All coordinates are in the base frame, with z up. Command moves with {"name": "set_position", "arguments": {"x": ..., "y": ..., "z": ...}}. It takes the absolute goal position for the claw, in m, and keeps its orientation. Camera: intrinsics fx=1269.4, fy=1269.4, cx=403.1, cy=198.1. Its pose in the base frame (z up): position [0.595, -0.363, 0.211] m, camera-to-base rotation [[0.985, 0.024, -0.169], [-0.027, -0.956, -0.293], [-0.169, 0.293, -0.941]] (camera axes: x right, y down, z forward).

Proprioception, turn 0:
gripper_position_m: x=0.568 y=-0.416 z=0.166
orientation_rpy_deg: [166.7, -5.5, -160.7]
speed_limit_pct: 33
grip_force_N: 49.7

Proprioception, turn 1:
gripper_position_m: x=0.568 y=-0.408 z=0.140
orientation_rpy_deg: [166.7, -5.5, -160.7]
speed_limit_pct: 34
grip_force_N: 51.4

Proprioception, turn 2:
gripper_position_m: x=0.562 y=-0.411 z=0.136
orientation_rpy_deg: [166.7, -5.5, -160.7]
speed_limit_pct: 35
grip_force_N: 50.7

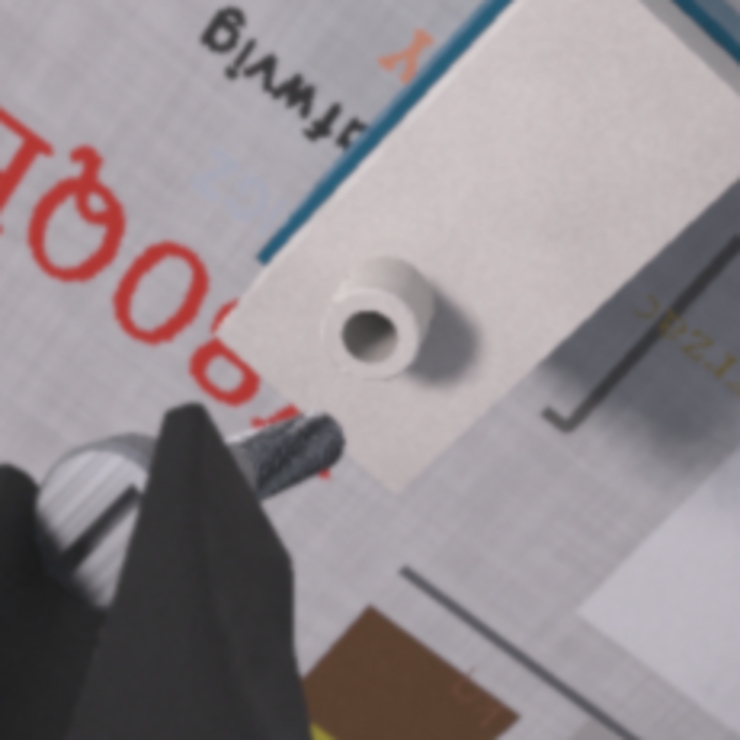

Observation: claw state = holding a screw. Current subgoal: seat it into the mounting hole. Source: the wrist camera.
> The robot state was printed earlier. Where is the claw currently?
x=0.562 y=-0.411 z=0.136
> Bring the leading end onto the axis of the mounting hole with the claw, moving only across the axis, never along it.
{"name": "set_position", "arguments": {"x": 0.563, "y": -0.409, "z": 0.136}}
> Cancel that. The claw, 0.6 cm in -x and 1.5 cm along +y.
{"name": "set_position", "arguments": {"x": 0.556, "y": -0.396, "z": 0.136}}
